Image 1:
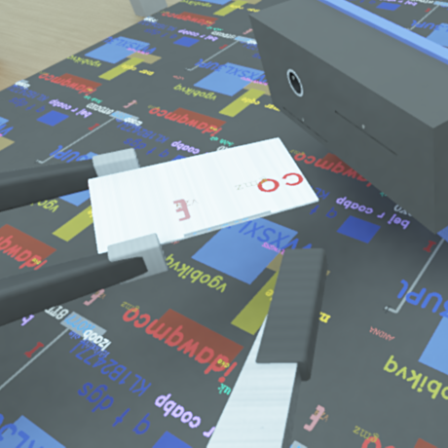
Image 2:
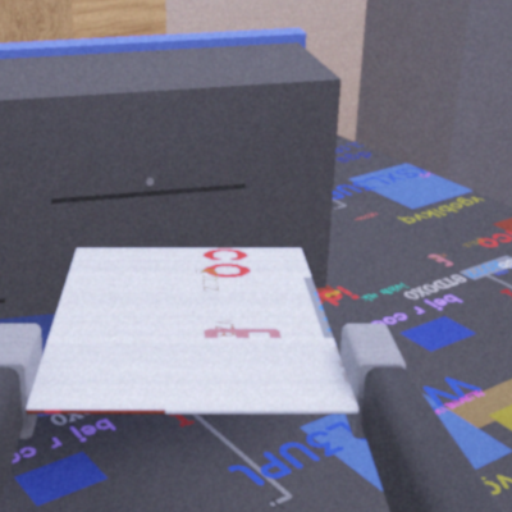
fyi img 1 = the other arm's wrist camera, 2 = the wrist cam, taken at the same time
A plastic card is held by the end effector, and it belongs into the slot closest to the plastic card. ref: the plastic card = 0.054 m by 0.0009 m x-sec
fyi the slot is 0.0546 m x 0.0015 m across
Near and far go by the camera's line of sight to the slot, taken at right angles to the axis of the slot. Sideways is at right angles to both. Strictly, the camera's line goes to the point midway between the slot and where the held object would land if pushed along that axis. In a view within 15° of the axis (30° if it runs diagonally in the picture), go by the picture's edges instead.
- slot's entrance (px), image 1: [364, 132]
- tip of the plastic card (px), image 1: [297, 167]
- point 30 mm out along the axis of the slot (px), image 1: [315, 157]
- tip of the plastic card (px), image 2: [188, 249]
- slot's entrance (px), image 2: [150, 193]
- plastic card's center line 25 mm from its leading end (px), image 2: [189, 284]
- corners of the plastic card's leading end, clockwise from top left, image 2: [82, 248], [295, 248], [294, 251], [83, 251]
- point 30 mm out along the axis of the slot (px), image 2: [169, 237]
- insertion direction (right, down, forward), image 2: [-0.19, -0.49, 0.85]
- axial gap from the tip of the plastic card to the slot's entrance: 41.5 mm
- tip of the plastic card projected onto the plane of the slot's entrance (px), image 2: [160, 187]
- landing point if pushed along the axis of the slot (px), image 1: [367, 131]
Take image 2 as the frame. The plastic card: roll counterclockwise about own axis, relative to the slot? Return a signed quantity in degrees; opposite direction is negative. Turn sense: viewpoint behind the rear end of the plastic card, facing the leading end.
-1
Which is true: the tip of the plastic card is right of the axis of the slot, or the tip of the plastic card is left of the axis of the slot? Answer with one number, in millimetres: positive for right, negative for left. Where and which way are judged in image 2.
3.3
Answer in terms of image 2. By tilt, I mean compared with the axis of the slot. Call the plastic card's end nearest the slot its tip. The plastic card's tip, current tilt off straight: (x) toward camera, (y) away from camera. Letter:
y
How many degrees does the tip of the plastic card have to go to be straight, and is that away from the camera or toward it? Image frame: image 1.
4°, away from the camera
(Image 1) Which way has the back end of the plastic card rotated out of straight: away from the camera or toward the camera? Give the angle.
Away from the camera, 4°
